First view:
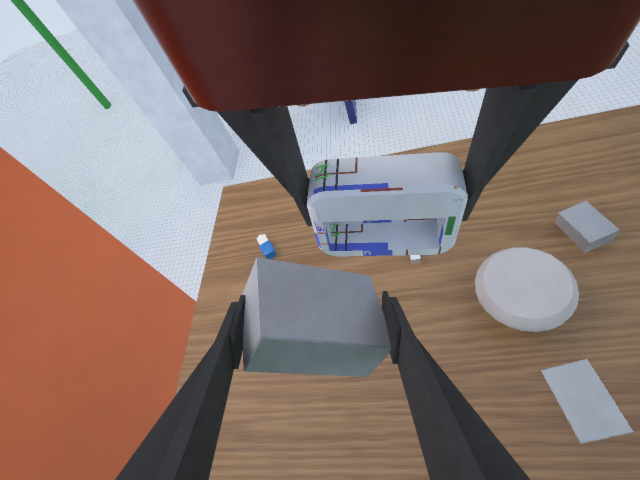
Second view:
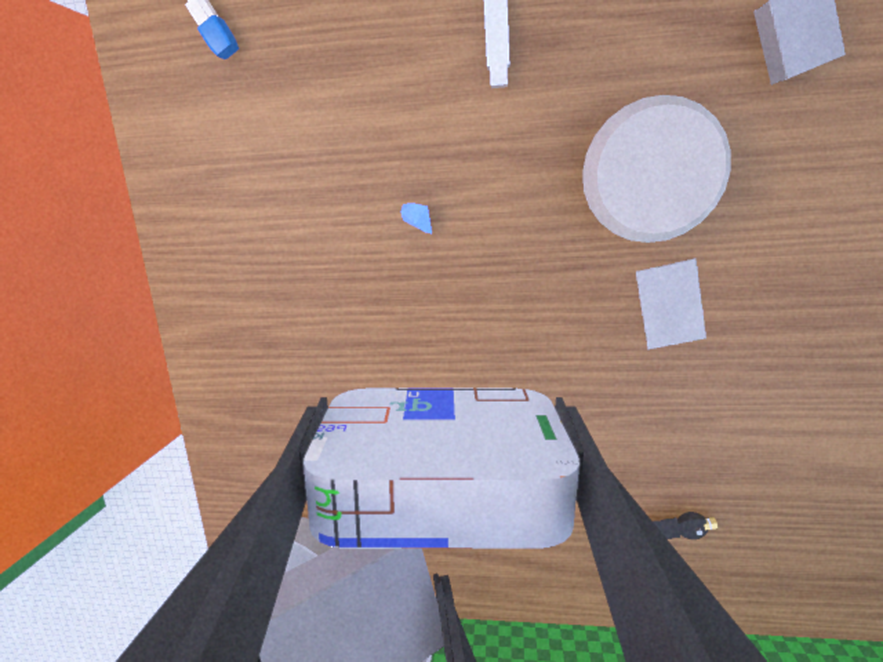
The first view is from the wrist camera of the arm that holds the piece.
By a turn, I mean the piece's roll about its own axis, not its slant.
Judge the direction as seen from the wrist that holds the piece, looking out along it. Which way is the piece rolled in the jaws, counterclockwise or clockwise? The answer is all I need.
Clockwise
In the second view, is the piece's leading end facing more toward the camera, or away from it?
Toward
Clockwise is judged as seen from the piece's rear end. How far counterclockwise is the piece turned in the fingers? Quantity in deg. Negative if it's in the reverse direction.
-22
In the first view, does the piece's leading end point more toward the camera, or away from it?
Away
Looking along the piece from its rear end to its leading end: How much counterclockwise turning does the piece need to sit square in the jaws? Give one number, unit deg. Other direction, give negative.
22
